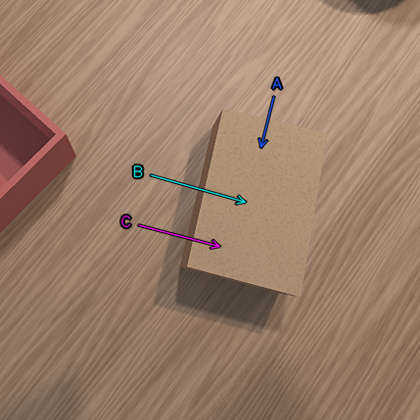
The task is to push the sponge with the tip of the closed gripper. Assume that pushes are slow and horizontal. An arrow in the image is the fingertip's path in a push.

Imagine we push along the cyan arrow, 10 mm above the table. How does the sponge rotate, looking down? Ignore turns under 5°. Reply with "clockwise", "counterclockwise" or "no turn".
no turn
